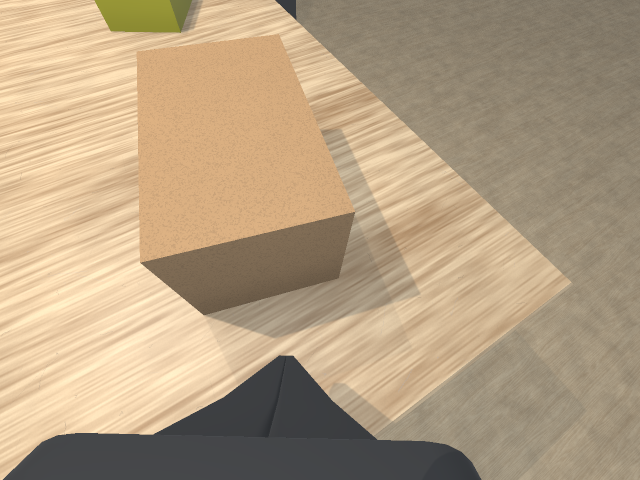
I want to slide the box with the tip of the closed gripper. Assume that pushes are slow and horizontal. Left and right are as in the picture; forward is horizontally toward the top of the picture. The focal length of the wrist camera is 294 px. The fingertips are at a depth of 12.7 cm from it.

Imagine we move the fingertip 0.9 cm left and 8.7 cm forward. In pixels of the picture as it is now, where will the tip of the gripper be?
(279, 198)

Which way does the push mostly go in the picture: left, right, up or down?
up

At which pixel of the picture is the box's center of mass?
(242, 170)

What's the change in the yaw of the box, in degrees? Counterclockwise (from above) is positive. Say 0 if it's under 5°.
9

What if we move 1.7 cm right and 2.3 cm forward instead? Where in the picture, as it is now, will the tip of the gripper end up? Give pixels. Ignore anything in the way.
(325, 308)

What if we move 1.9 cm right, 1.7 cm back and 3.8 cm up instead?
(339, 407)

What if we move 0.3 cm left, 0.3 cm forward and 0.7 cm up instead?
(278, 349)
